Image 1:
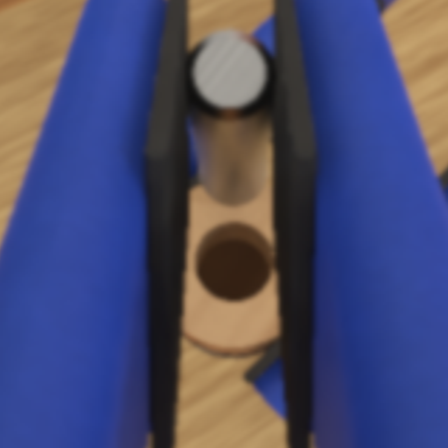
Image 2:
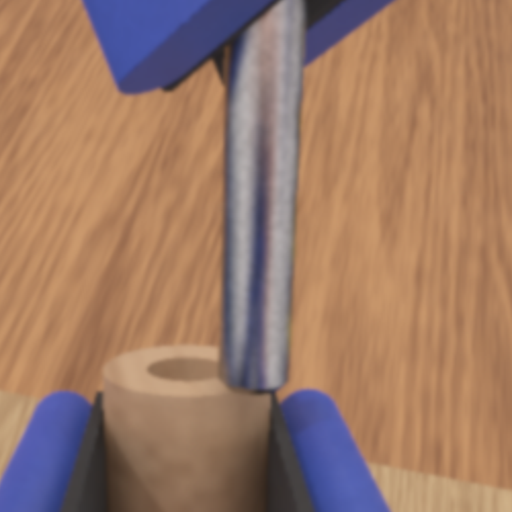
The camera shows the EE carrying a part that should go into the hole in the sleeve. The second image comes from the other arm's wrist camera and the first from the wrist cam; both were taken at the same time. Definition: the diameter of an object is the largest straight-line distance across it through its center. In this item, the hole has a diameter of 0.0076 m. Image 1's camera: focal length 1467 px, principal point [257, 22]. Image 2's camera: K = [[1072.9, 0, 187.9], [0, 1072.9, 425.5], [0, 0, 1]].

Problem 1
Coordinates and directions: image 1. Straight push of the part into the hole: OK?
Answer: Not yet. Shift the part 0.8 cm down in the image. Then guide it straight in.
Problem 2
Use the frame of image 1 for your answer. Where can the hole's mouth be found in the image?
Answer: [234, 261]
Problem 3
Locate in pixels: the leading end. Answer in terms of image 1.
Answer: [233, 174]
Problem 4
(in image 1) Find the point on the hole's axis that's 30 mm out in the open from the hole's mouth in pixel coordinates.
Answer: [234, 222]
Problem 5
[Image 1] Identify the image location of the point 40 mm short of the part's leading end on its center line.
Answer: [230, 82]
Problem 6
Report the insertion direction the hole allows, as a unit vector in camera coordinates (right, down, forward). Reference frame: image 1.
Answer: [-0.02, 0.25, 0.97]
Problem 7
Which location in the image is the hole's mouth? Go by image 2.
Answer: [187, 368]
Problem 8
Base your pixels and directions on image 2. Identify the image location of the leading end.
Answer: [253, 386]
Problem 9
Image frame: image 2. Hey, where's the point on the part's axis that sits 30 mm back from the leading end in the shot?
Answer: [265, 27]
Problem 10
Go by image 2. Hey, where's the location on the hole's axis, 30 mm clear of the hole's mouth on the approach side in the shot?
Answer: [187, 29]
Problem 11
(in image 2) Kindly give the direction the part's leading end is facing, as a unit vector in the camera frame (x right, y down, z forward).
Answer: [-0.01, 0.94, 0.35]
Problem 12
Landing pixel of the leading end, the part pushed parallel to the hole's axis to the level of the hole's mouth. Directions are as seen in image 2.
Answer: [253, 388]
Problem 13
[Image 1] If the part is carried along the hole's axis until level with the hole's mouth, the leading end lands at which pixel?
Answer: [233, 175]
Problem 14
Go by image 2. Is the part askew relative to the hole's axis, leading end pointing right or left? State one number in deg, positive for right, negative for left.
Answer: 0
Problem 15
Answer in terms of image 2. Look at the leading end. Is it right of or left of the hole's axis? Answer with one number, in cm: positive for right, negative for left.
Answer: 0.6
